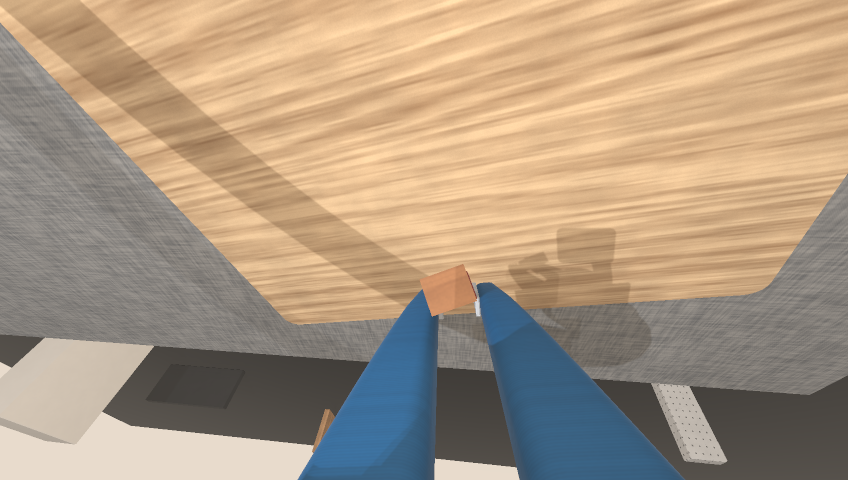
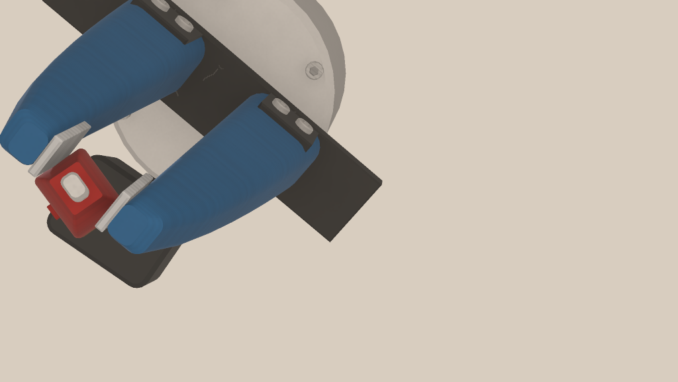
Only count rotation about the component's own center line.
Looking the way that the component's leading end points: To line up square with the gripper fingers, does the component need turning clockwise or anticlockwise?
Clockwise
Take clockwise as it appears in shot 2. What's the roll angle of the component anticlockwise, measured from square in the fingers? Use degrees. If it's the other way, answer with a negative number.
-14
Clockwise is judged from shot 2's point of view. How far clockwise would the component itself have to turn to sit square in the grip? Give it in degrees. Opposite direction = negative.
-14
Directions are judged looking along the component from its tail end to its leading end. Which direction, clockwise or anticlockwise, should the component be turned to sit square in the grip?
Clockwise
